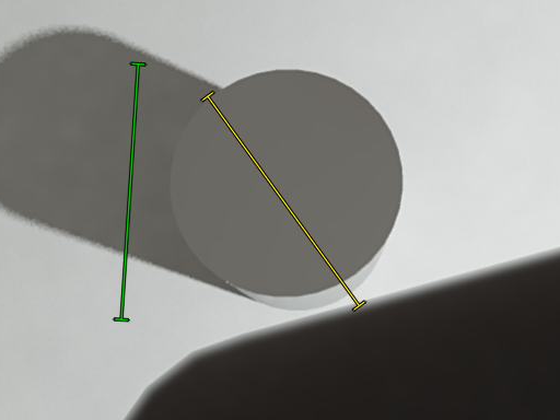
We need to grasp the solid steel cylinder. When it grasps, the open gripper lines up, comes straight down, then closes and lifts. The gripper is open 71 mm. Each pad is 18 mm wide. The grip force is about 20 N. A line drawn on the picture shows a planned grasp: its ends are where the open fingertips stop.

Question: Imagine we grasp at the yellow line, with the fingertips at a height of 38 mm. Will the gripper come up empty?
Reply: No.
